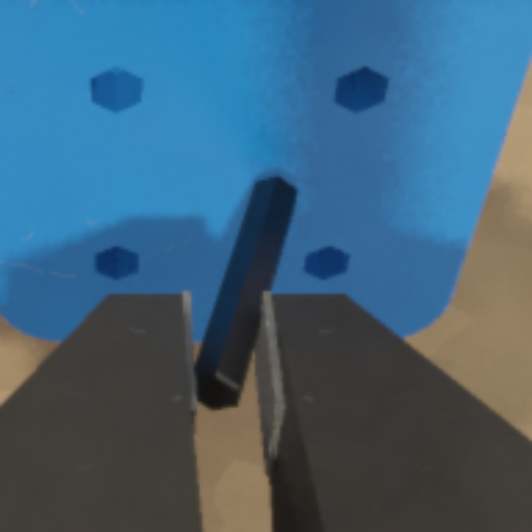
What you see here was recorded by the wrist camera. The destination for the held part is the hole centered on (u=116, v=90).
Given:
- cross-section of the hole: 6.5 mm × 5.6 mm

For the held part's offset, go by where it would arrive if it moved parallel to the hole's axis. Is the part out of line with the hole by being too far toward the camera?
No
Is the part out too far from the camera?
Yes
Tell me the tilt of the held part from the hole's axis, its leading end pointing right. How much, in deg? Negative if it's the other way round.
15
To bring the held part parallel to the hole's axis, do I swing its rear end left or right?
Right
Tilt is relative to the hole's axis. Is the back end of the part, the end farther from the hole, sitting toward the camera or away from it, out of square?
Toward the camera
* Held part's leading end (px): (275, 193)
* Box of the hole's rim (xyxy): [90, 67, 142, 112]
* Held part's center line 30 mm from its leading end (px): (220, 371)
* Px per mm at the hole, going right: 9.1
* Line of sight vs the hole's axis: 39 degrees
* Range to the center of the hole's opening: 13.6 cm
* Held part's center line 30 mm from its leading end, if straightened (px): (299, 401)
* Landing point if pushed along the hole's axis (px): (273, 175)
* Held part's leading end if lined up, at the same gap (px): (116, 109)
